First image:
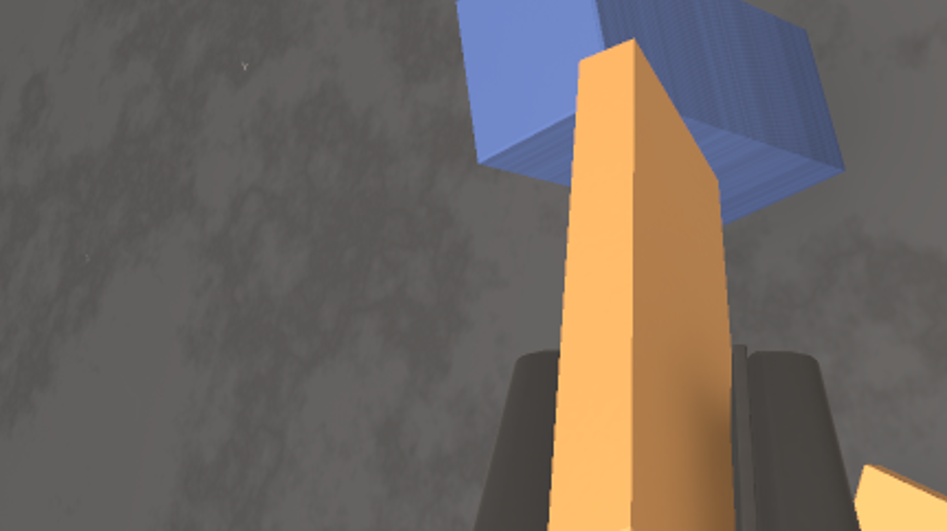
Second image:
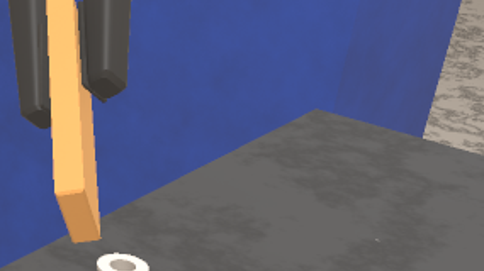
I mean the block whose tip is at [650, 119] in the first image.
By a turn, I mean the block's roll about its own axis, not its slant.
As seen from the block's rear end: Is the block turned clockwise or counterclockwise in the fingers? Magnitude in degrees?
Counterclockwise, 25.7 degrees
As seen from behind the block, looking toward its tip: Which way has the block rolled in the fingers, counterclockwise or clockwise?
Counterclockwise
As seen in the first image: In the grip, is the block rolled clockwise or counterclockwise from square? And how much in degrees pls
Counterclockwise, 25.7 degrees
